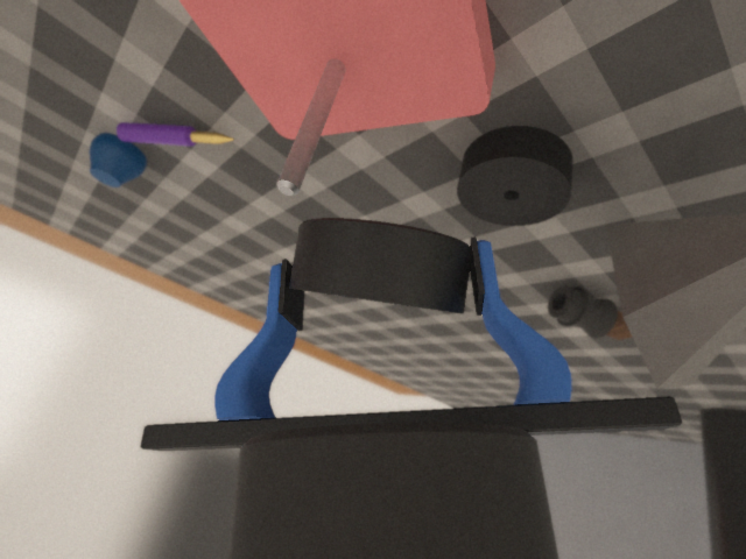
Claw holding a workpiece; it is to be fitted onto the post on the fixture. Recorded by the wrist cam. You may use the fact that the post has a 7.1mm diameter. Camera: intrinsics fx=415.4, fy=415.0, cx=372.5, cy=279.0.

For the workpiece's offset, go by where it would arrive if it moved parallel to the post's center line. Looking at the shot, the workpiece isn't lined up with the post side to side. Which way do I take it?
Left

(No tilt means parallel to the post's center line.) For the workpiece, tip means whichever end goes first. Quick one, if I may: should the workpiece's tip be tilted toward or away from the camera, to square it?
Away

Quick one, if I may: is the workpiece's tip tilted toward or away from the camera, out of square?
Toward

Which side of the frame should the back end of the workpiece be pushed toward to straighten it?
Left
